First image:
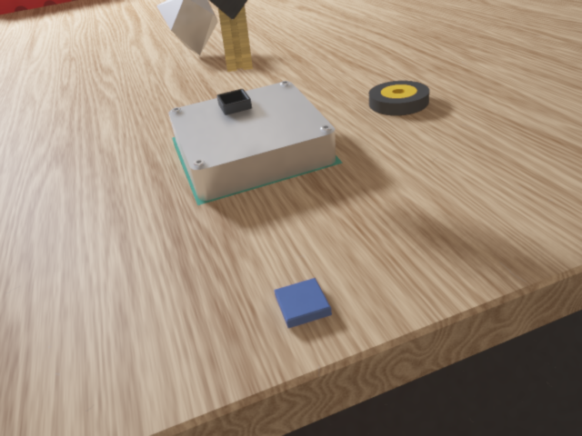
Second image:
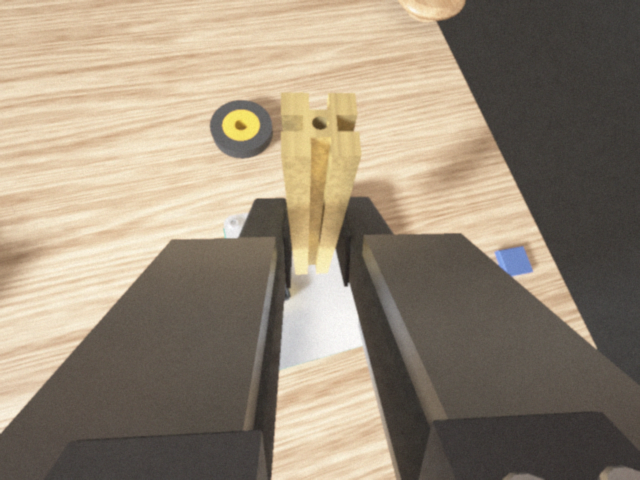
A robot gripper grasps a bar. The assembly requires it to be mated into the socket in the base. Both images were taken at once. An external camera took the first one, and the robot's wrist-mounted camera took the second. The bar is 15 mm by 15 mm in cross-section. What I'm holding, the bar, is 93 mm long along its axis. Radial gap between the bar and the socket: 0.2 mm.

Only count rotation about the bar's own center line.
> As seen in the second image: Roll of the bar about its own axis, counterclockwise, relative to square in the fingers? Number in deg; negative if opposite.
0
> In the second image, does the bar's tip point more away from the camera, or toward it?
Away
